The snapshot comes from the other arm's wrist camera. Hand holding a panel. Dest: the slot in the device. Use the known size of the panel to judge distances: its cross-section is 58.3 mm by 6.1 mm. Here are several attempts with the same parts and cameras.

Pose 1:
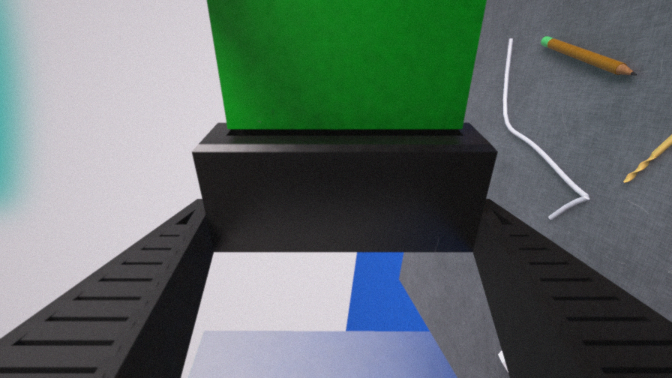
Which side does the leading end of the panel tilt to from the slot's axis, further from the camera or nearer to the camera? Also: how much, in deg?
0.0°

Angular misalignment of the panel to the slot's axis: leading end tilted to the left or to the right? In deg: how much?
0.0°

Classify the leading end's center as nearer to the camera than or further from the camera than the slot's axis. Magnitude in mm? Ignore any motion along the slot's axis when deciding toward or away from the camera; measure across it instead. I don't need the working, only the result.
0.0 mm
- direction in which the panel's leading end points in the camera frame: [0.00, 0.87, 0.49]

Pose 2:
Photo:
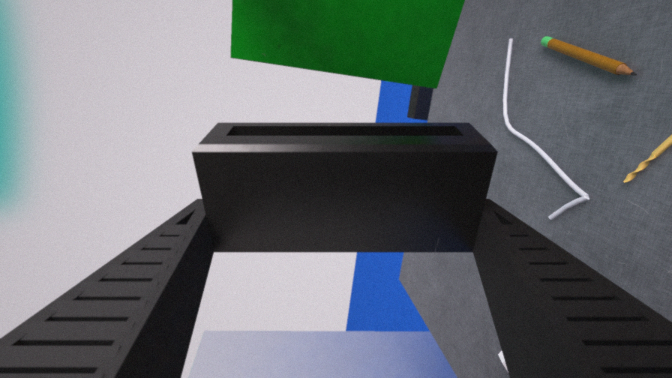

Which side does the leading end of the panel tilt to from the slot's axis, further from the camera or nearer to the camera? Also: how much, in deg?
nearer, 1.0°

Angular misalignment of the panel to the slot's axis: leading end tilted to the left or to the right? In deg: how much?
left, 10.3°

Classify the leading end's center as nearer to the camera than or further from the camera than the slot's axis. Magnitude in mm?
further, 15.4 mm
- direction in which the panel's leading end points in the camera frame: [-0.18, 0.86, 0.47]

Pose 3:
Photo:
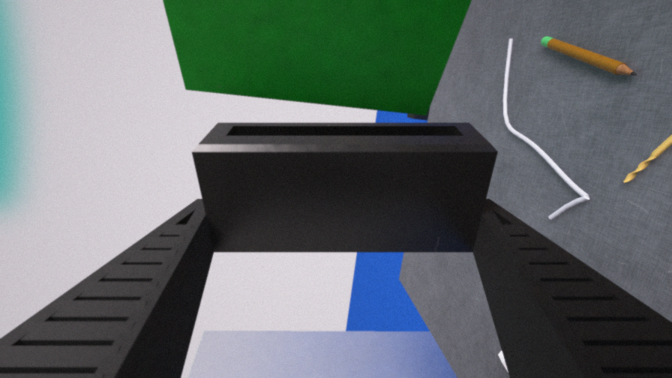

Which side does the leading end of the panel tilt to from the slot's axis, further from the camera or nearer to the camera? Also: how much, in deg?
further, 20.8°

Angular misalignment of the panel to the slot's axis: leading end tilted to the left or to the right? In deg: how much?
left, 6.0°

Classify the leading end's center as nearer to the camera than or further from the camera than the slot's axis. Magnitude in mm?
further, 1.2 mm
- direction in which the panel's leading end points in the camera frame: [-0.11, 0.64, 0.76]

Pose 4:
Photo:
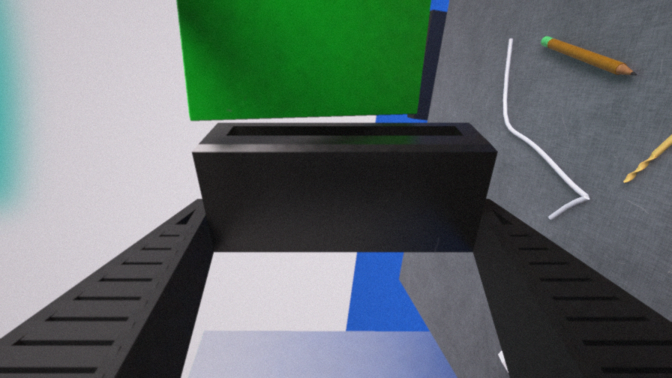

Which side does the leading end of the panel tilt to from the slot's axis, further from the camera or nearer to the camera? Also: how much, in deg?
nearer, 8.3°

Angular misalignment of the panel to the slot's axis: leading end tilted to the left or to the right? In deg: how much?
left, 2.6°
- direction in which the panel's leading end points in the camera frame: [-0.04, 0.93, 0.36]

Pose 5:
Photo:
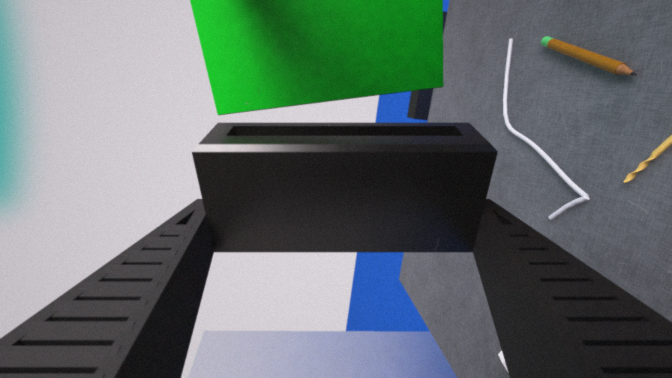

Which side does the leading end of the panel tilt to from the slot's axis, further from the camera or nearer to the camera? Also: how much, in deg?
nearer, 8.6°

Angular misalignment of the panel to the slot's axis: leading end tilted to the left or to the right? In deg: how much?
right, 6.9°

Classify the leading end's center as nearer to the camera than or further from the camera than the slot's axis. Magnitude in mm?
further, 6.1 mm
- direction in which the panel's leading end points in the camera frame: [0.12, 0.93, 0.36]

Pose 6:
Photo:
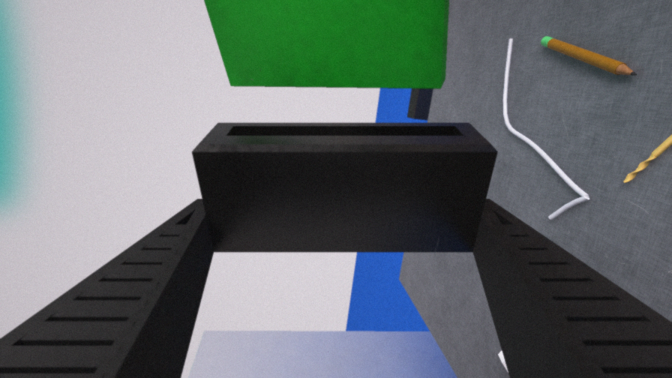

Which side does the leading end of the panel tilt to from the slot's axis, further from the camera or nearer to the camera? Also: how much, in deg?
further, 5.3°

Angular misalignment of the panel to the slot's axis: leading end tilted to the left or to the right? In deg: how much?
right, 7.6°

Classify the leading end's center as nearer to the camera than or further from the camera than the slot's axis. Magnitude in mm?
further, 6.3 mm
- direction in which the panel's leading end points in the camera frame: [0.13, 0.81, 0.57]
